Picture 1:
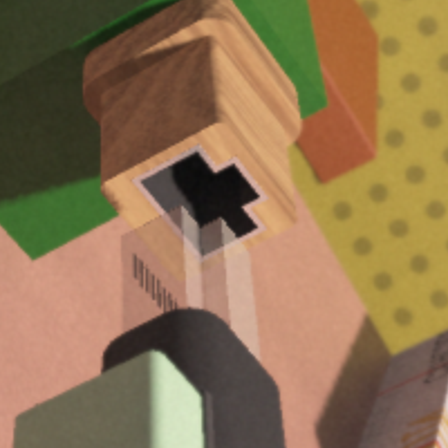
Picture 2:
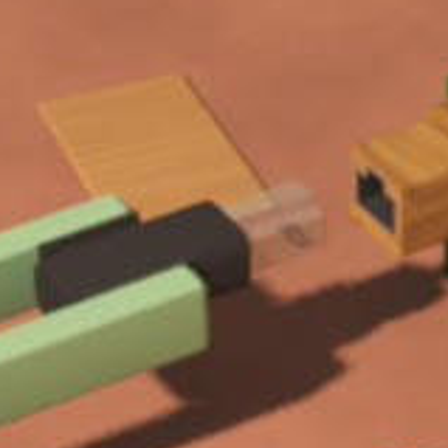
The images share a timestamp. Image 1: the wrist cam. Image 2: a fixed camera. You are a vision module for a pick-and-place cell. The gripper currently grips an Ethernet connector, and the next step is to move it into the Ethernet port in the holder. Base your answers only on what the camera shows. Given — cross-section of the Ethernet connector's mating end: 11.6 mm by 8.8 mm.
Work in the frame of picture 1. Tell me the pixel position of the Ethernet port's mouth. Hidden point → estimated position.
(199, 204)
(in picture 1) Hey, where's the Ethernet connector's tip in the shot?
(185, 258)
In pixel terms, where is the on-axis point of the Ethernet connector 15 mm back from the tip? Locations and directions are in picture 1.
(191, 374)
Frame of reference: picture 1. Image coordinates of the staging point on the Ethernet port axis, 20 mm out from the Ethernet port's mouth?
(209, 344)
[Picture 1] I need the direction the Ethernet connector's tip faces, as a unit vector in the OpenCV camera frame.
[-0.03, -0.53, 0.85]
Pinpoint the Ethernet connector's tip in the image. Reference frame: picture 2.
(307, 214)
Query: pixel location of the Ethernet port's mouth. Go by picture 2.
(375, 202)
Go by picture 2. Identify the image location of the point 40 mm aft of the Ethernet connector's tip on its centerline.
(94, 289)
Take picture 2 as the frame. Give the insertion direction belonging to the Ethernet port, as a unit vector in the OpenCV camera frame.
[0.89, -0.30, 0.35]
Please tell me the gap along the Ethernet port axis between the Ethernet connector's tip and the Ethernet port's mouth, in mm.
11.3 mm
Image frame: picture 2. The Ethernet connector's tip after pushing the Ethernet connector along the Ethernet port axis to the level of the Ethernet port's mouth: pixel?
(364, 193)
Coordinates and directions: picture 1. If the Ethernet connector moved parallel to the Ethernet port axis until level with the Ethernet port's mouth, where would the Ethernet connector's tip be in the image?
(180, 184)
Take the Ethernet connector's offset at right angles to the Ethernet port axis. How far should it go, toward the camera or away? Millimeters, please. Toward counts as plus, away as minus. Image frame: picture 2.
+2.7 mm
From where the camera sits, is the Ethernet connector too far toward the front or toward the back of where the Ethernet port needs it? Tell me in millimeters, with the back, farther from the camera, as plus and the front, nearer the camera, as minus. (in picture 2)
+2.7 mm
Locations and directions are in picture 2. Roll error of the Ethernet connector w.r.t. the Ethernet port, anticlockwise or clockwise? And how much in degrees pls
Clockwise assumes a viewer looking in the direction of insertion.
0°
